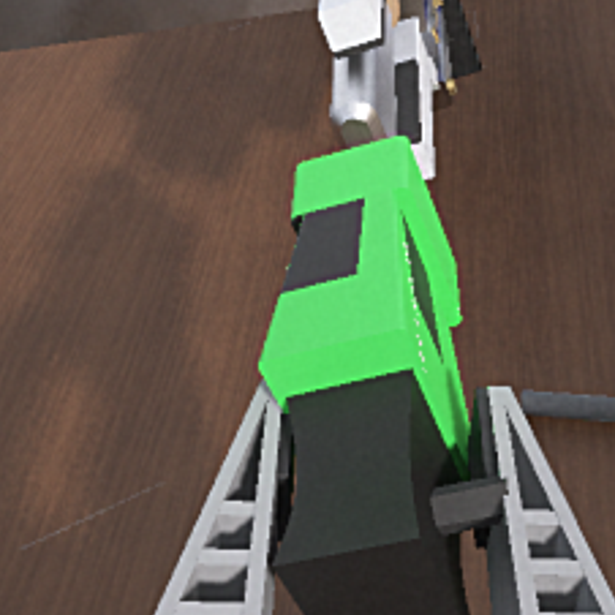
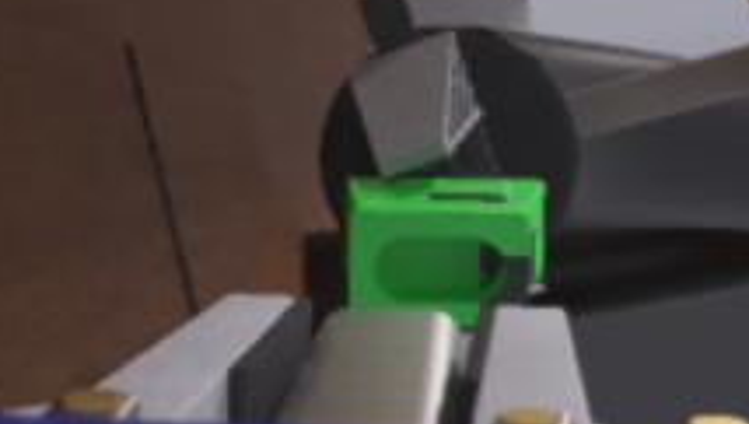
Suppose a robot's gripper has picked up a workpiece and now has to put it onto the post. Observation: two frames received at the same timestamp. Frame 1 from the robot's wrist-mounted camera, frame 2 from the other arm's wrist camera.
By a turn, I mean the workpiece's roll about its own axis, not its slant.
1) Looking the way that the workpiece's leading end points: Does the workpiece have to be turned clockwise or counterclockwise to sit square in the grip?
clockwise
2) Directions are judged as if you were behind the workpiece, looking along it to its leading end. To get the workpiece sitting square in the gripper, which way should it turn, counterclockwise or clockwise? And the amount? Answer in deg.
clockwise, 21 degrees
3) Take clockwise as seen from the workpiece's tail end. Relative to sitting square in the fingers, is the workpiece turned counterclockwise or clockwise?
counterclockwise
